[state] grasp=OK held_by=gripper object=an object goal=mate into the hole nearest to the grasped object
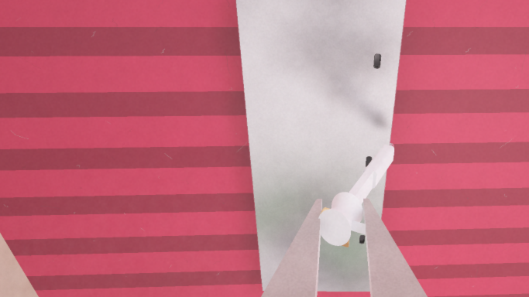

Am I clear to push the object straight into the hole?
No. Tilt the object's tail end 22° right and 7° away from the camera, pivoting on its tip. Move the object 14.3 mm left and 14.0 mm away from the camera. Then guide it straight in.
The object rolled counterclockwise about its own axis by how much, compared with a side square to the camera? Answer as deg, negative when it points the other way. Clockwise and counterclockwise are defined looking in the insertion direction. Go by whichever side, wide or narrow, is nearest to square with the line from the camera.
25
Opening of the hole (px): [368, 162]
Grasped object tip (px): [392, 146]
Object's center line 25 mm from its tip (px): [377, 168]
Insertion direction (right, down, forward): [-0.05, -0.52, 0.85]
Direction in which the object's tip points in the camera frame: [0.35, -0.45, 0.82]
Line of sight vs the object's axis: 29°
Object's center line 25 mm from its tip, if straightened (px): [398, 171]
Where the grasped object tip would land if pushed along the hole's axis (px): [389, 135]
